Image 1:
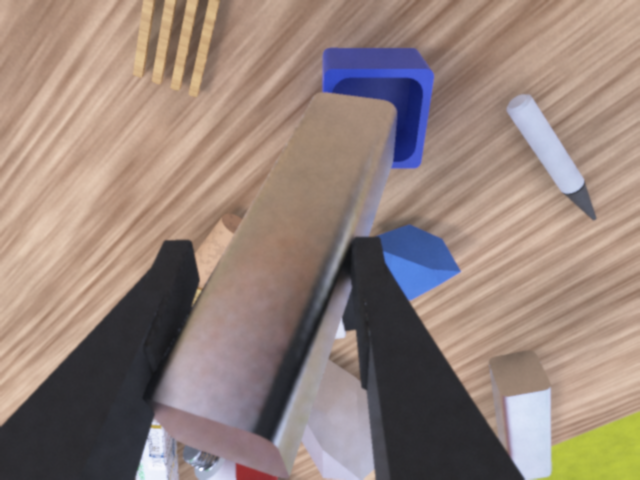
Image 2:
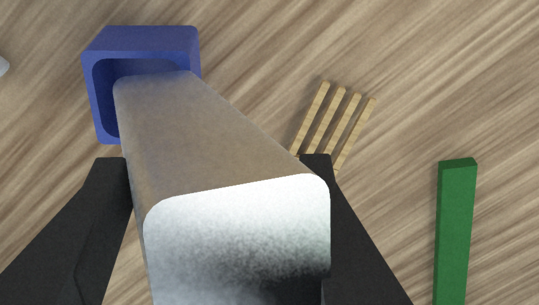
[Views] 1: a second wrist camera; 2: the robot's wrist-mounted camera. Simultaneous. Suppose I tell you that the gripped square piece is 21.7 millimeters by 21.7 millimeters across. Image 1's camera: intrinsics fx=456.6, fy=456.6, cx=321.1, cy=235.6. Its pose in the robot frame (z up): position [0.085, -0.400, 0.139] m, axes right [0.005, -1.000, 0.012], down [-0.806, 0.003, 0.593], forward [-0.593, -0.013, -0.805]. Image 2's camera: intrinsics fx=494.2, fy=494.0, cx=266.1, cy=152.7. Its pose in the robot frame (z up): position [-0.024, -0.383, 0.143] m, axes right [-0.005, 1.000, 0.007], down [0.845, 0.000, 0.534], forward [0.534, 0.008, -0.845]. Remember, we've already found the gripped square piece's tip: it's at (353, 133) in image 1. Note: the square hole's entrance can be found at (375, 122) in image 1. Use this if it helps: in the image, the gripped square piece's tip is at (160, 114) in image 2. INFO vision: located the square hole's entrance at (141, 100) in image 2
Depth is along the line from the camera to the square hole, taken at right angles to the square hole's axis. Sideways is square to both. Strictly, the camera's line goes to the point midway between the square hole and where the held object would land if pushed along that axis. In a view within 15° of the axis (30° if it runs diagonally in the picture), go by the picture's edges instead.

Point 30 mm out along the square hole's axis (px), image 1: (389, 175)
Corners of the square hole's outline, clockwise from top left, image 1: (332, 77), (425, 77), (413, 162), (330, 162)
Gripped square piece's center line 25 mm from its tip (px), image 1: (324, 199)
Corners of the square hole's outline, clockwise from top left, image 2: (88, 58), (181, 58), (188, 138), (104, 138)
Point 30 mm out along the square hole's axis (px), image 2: (113, 160)
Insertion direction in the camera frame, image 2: [-0.01, -0.53, 0.85]
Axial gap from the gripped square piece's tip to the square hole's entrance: 8 mm
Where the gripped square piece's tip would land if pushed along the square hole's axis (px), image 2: (165, 101)
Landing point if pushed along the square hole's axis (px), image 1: (351, 121)

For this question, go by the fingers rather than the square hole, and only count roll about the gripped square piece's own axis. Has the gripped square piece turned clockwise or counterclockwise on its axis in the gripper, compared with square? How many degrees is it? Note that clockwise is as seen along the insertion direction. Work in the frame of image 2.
2° counterclockwise

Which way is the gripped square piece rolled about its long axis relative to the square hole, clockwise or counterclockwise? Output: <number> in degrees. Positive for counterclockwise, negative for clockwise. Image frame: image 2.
1

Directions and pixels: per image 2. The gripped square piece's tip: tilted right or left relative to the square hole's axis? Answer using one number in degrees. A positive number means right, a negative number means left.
-10

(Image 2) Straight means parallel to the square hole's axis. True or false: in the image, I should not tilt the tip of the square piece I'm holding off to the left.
True

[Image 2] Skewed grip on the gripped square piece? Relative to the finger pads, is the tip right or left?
Left

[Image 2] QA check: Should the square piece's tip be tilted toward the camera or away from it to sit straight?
The tip should be tilted 20° toward the camera.

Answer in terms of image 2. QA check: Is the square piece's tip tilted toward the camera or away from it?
The tip is tilted 20° away from the camera.

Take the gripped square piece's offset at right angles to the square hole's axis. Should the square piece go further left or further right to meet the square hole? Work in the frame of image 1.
right

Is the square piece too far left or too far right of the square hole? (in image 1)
left
